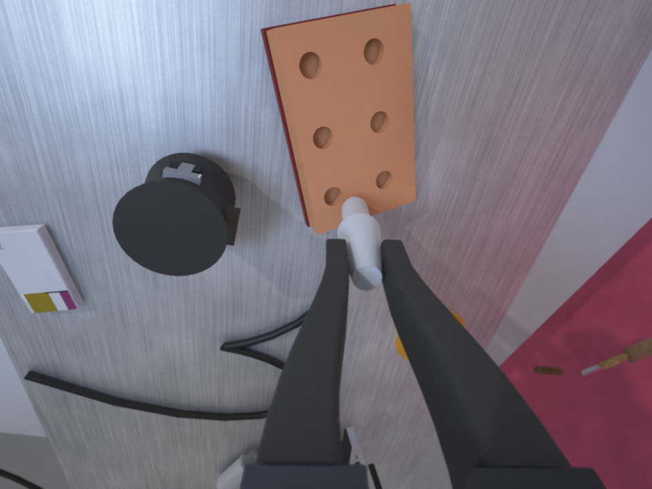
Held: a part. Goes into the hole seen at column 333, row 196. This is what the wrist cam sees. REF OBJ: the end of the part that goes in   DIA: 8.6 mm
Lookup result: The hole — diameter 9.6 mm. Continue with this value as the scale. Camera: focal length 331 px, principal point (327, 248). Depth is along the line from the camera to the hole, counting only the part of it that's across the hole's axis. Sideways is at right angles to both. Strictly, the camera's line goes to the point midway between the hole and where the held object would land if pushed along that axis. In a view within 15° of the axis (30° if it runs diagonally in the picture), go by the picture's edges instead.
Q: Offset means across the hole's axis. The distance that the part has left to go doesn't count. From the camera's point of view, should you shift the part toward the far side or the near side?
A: The near side
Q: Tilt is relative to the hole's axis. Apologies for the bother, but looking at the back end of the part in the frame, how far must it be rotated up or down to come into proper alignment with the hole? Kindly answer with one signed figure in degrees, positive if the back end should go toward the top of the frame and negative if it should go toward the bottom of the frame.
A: +15°
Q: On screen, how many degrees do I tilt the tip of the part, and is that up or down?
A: 15°, down
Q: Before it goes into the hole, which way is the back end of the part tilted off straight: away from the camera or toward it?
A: The back end is tilted 16° toward the camera.
